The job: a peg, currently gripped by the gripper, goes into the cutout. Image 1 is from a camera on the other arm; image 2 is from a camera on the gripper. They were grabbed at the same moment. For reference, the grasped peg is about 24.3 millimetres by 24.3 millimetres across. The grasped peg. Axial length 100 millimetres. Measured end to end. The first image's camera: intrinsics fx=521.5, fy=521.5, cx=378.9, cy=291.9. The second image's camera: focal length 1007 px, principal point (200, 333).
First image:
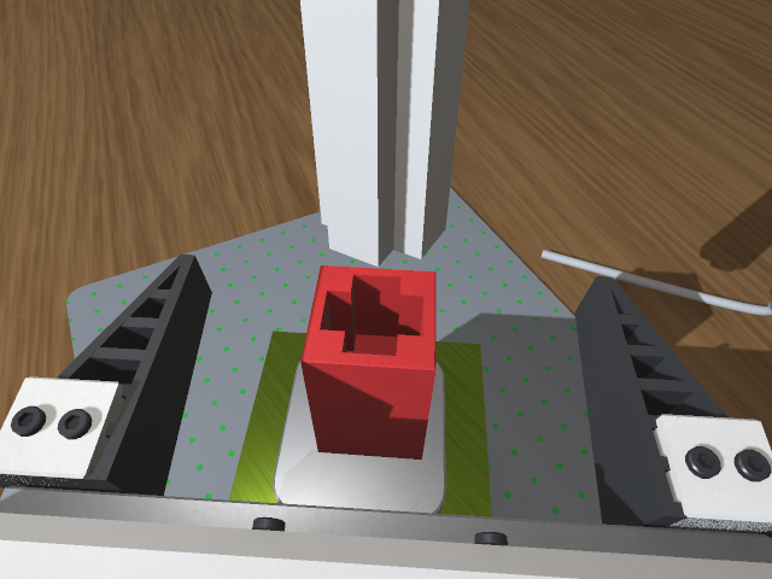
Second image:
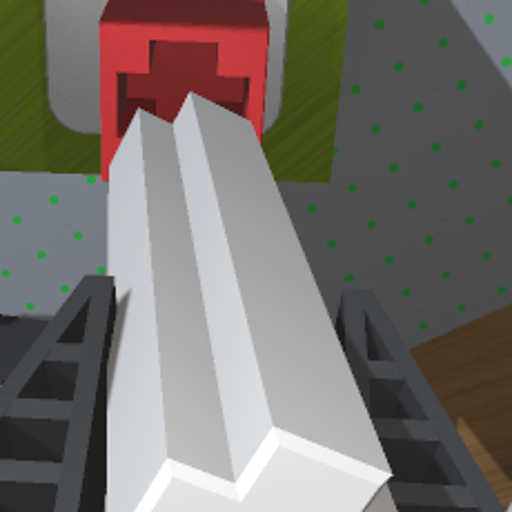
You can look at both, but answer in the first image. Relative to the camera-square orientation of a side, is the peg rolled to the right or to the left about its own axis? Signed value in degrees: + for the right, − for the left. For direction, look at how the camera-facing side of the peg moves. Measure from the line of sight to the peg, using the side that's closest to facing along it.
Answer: -30

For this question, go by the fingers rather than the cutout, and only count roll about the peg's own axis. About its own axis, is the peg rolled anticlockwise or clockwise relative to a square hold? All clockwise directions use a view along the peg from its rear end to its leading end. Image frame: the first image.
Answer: clockwise

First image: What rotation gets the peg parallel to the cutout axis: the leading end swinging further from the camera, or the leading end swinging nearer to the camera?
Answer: further

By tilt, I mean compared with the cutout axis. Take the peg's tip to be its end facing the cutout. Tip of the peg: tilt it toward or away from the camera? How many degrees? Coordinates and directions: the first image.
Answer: Away, 5°

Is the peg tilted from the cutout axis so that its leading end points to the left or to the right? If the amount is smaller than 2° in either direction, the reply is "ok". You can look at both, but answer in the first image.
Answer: ok

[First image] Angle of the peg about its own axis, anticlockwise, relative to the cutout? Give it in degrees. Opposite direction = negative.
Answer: -26

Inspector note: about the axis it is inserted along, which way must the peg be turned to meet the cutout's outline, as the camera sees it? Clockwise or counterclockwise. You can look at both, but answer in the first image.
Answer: counterclockwise
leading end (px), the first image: (383, 229)
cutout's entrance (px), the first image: (373, 312)
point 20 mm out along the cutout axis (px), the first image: (373, 256)
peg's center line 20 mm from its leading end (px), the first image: (383, 145)
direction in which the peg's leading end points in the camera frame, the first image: [0.00, 0.72, 0.69]
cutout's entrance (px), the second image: (182, 107)
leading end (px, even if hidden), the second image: (187, 167)
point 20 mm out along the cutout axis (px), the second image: (179, 141)
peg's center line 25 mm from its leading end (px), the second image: (197, 223)
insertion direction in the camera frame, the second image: [0.01, -0.49, 0.87]
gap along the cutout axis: 26.9 mm
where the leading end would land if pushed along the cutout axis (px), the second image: (190, 118)
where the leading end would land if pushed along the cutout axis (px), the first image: (382, 308)

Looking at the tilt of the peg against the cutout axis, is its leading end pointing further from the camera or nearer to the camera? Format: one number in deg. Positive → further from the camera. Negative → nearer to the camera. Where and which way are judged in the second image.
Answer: 1
